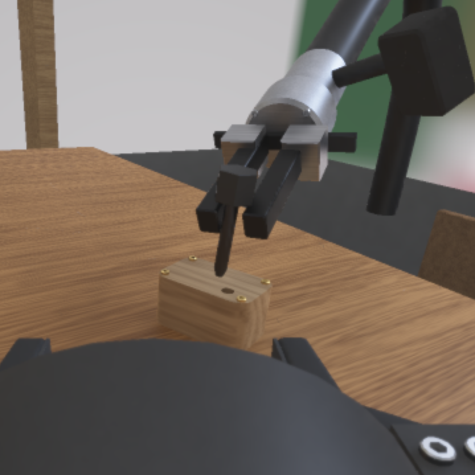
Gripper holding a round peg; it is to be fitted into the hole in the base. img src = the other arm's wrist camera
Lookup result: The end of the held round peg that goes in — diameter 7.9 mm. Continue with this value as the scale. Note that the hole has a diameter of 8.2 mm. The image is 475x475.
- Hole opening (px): (227, 290)
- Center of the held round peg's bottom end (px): (219, 275)
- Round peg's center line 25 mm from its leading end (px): (226, 236)
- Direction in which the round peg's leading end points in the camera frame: [-0.10, 0.89, 0.45]
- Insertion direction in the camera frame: [-0.05, 0.91, 0.41]
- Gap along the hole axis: 11.8 mm
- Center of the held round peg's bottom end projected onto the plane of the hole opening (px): (217, 292)
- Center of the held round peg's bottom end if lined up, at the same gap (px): (229, 273)

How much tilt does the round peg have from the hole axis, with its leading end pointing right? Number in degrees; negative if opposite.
-3

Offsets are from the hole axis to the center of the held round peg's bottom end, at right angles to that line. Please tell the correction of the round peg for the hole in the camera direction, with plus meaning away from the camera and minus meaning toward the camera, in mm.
+4.6 mm

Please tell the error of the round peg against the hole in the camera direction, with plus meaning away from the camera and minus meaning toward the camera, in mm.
-4.6 mm
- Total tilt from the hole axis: 4 deg
